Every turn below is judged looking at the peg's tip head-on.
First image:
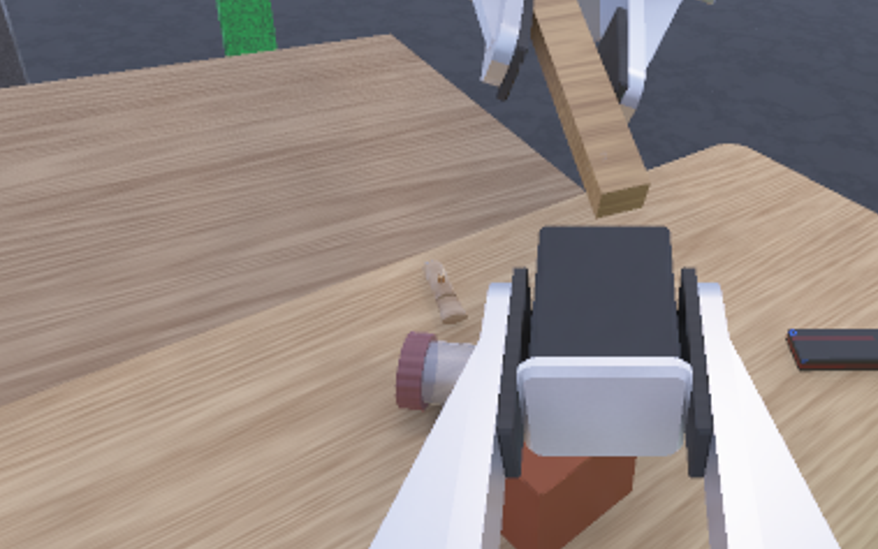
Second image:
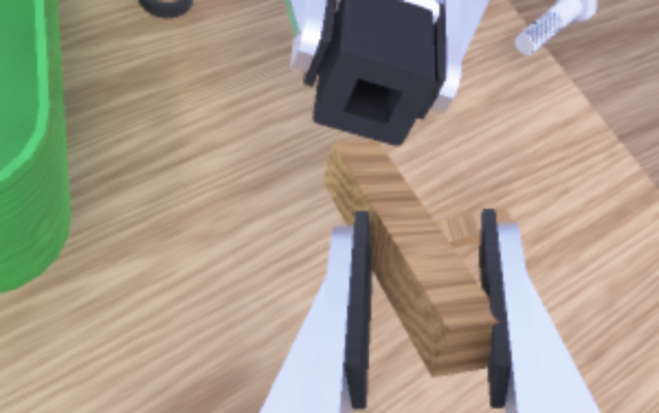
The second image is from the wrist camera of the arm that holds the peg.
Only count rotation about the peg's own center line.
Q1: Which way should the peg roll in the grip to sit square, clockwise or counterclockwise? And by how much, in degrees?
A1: clockwise, 16.6°
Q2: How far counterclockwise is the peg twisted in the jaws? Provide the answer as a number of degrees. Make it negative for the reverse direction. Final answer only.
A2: 16.6
